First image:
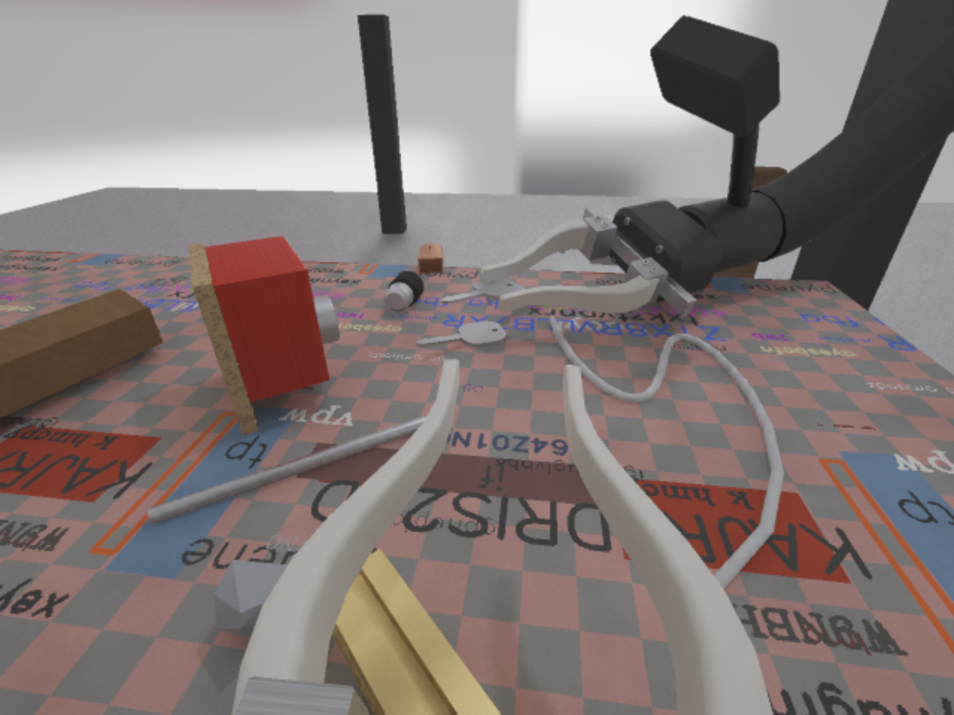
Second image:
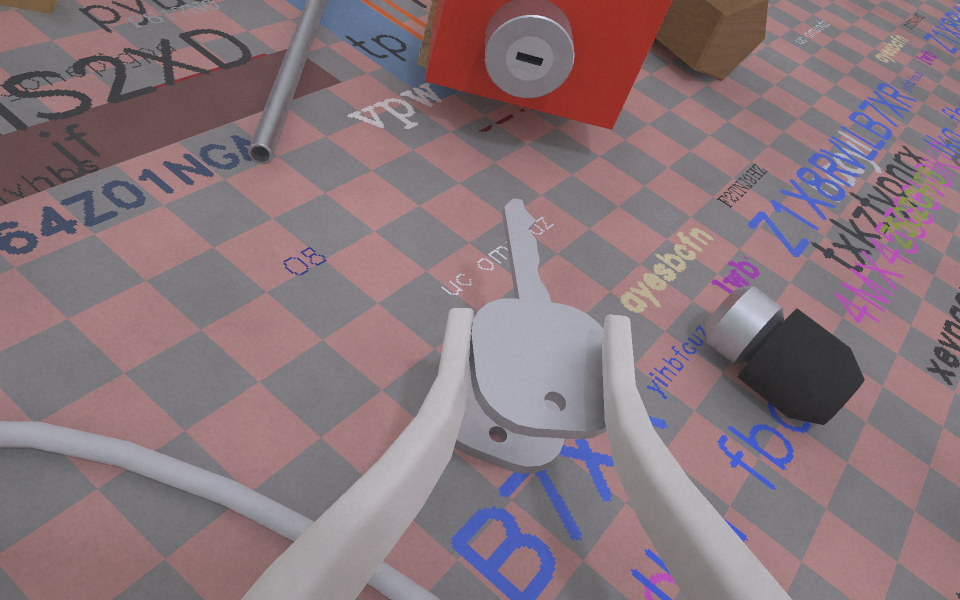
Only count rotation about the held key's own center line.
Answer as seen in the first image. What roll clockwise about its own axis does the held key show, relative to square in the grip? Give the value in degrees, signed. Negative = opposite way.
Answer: -18
